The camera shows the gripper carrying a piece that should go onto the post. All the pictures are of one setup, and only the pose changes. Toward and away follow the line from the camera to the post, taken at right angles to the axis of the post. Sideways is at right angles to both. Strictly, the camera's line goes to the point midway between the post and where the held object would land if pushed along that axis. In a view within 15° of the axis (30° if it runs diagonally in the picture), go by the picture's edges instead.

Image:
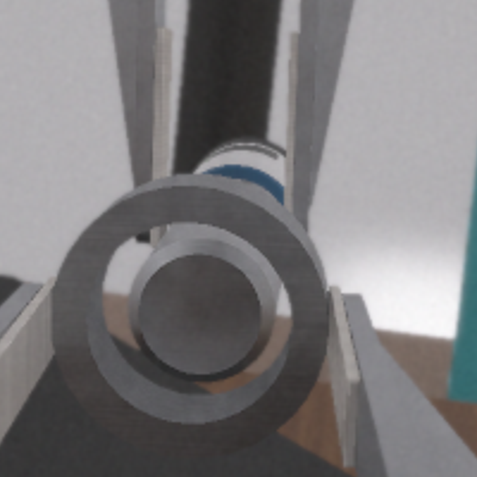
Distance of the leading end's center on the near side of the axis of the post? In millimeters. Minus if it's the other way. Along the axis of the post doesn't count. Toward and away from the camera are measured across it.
2
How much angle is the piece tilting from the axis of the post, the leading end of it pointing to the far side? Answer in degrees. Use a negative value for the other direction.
0
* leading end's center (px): (198, 302)
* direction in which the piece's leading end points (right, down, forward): [0.06, -0.13, 0.99]
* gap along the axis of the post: 2 mm

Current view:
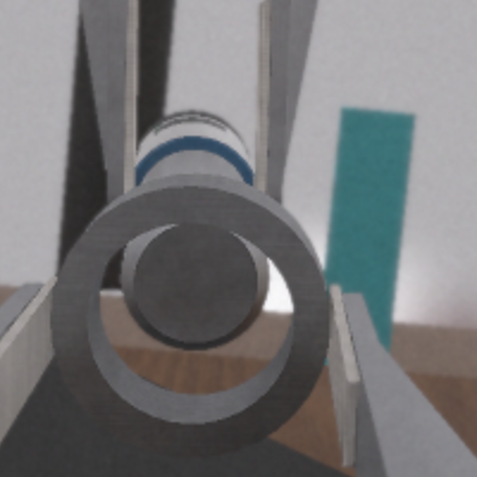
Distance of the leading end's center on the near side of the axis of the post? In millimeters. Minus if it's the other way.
-2
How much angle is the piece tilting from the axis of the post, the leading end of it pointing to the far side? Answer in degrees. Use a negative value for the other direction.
1
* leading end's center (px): (196, 302)
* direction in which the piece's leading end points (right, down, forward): [0.00, -0.13, 0.99]
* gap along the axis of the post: 2 mm

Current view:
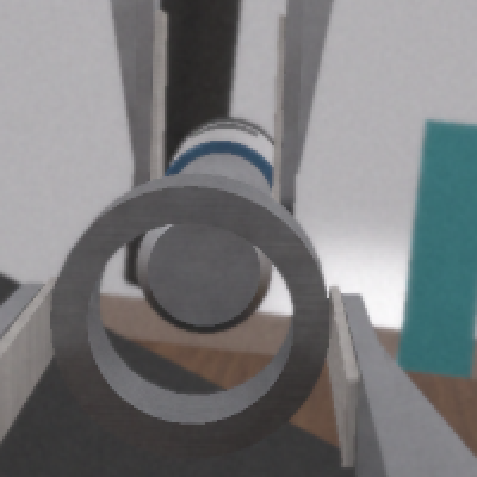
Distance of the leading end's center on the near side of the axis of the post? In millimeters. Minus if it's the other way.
0
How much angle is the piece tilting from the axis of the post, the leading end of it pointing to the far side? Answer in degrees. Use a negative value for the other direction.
0
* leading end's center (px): (196, 302)
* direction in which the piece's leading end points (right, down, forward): [0.00, -0.13, 0.99]
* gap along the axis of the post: 18 mm

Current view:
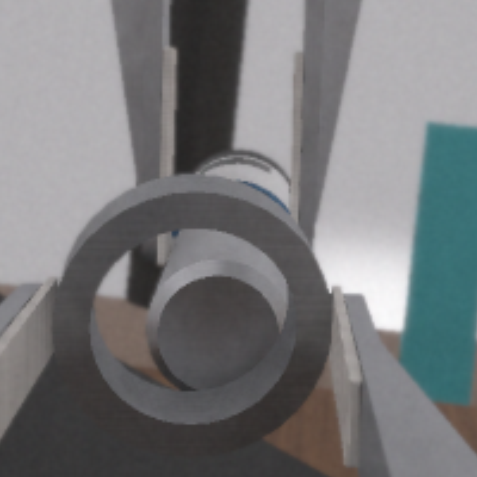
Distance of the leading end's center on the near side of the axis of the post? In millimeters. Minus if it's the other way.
6
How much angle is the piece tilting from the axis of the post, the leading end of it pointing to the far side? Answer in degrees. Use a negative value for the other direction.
-3
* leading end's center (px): (191, 300)
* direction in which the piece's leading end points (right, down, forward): [-0.10, -0.20, 0.97]
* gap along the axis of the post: 4 mm

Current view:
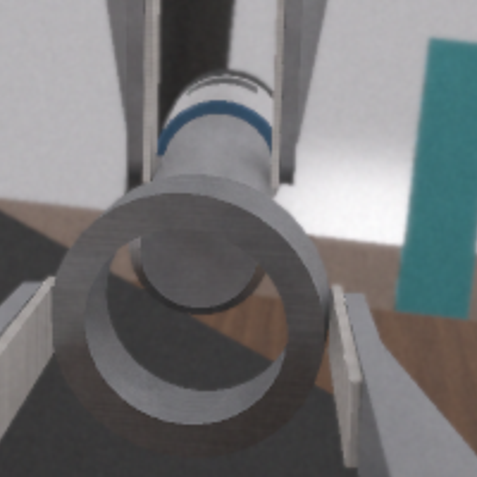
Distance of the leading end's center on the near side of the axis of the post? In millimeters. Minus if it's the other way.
-4
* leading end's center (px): (200, 301)
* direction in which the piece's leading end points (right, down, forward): [0.13, -0.21, 0.97]
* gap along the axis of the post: 11 mm

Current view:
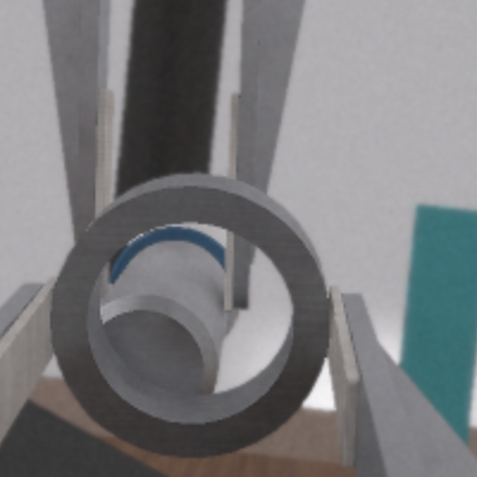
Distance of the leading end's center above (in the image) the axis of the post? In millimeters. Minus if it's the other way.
11
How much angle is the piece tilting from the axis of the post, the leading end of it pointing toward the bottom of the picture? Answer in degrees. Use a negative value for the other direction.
-4
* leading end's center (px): (196, 302)
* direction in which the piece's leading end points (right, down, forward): [0.00, -0.13, 0.99]
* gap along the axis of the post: 2 mm

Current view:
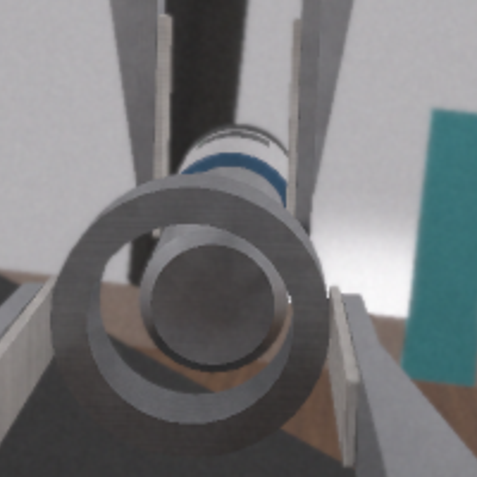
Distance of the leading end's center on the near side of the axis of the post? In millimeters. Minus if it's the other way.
0
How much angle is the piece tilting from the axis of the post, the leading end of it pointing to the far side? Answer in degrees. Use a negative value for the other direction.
0
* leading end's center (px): (196, 302)
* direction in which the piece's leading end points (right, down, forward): [0.01, -0.14, 0.99]
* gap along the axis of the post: 1 mm

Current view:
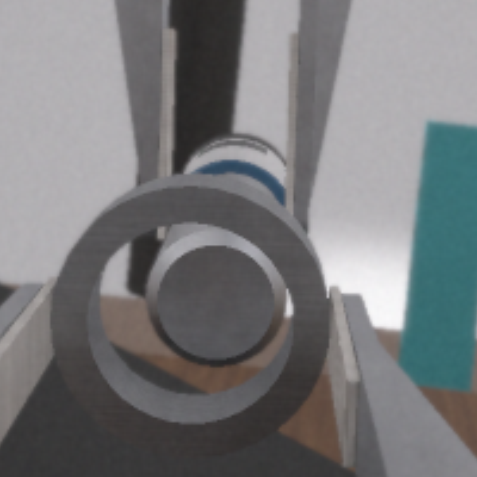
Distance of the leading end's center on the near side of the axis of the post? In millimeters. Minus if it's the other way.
2
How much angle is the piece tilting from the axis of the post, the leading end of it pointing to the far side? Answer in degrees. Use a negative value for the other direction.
0
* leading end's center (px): (196, 302)
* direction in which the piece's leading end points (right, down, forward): [0.00, -0.13, 0.99]
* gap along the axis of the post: 10 mm
